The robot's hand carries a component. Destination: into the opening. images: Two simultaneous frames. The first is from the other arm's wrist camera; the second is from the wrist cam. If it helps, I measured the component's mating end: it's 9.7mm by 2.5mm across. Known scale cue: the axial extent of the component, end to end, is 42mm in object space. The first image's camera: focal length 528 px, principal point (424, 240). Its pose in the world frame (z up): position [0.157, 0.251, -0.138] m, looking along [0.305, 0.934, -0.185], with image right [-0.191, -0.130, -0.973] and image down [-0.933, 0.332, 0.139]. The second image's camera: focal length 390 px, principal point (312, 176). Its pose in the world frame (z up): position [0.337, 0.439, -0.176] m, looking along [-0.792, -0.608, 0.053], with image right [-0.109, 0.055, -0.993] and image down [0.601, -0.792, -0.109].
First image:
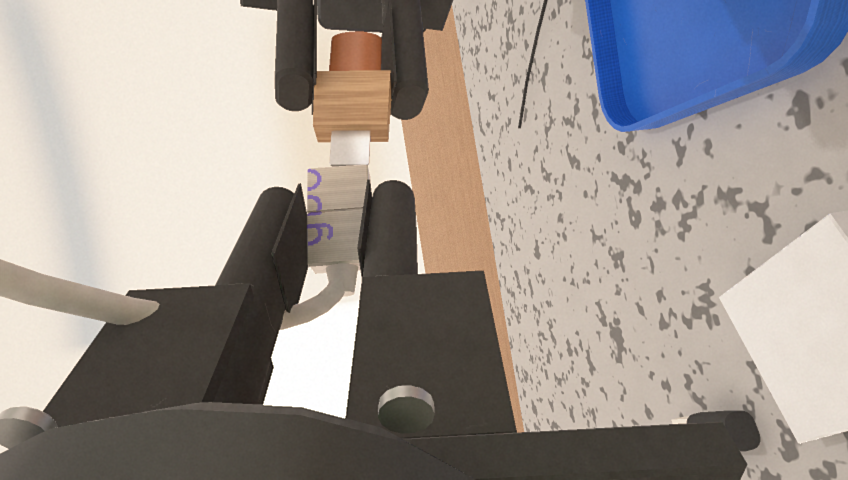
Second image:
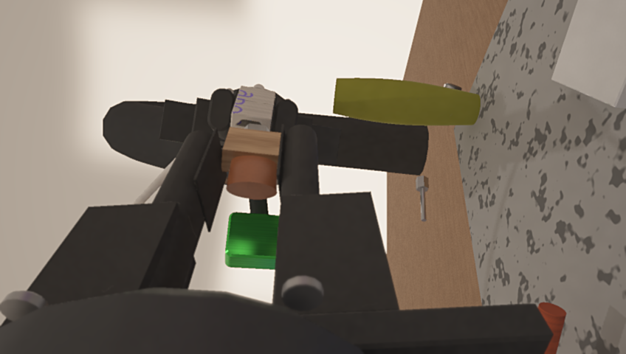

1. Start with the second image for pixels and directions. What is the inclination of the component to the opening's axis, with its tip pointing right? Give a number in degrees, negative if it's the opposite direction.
-3
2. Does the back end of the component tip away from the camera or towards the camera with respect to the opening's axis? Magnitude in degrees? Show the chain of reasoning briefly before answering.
Tip at (257, 127)
30 mm back along its center line: (253, 168)
If it were straight, that would be at (246, 177)
The difference has a component of 9.8 px towards the camera
At about 2.62 px/mm, that's 9.8 / 2.62 = 3.7 mm
Its back end leans asin(3.7 / 30) = 7° that way, so its tip points away from the camera
=> towards, 7 degrees
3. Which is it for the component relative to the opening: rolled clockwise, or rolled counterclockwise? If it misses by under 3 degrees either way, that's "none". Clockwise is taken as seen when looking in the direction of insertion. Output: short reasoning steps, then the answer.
Across its tip, its midline runs from (244, 125) to (269, 128)
Matched to the opening, that would run from (244, 125) to (269, 129)
So it's rolled about 1° counterclockwise
=> none
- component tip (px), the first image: (349, 167)
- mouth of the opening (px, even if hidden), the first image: (339, 172)
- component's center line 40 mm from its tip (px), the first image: (356, 44)
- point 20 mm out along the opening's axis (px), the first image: (337, 101)
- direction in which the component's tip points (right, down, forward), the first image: [0.02, 0.90, -0.44]
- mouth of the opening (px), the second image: (250, 124)
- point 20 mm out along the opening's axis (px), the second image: (243, 155)
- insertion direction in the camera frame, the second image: [-0.01, -0.61, 0.79]
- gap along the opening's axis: 1.1 mm
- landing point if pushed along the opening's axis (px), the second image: (257, 125)
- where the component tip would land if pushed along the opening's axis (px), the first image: (349, 171)
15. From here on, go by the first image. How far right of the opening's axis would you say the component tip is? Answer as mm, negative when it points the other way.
+2.5
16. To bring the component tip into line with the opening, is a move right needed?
no
